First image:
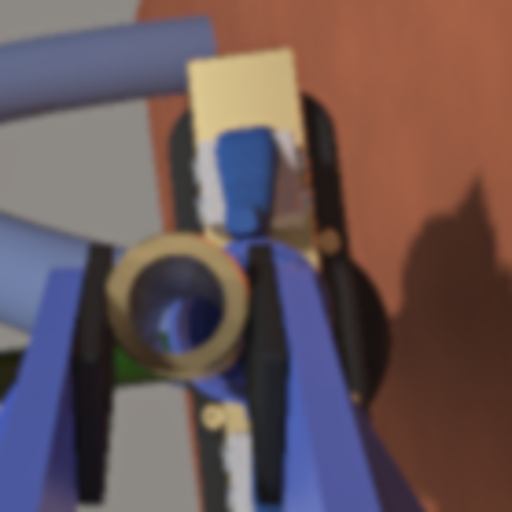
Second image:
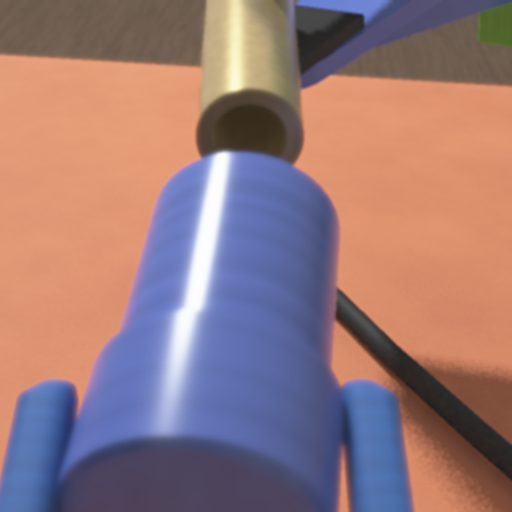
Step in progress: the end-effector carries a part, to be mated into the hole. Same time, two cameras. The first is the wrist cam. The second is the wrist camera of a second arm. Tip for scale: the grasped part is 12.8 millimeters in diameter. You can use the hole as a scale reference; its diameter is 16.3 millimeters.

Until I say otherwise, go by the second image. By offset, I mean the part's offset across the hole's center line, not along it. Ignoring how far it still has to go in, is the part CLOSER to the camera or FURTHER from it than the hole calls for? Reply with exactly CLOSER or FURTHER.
CLOSER
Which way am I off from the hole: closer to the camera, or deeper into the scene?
Closer to the camera.
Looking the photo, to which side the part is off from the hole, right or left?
Left
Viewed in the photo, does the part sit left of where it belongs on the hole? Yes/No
Yes
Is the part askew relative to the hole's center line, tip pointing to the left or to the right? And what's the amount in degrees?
Right, 5°
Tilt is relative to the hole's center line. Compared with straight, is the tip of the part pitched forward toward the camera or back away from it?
The tip is pitched forward toward the camera.
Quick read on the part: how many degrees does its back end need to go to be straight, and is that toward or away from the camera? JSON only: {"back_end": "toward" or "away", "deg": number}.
{"back_end": "toward", "deg": 6}
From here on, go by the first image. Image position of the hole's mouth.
[245, 325]
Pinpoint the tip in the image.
[194, 330]
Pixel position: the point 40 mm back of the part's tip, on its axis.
[180, 309]
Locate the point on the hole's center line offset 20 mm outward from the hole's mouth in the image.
[235, 335]
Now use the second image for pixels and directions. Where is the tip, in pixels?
[249, 138]
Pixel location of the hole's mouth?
[246, 230]
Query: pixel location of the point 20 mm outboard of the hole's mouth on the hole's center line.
[263, 131]
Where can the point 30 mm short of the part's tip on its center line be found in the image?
[250, 30]
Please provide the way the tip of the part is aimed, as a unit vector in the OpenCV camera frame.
[0.00, 0.63, -0.78]
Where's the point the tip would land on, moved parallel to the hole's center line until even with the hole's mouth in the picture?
[240, 187]
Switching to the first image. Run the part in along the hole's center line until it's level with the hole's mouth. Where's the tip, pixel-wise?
[201, 326]
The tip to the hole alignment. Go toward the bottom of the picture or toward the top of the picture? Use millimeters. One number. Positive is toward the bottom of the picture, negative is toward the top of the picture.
-0.1
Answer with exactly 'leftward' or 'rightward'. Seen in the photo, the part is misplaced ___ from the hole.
leftward
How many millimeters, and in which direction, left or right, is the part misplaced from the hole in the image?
6.0 mm, left
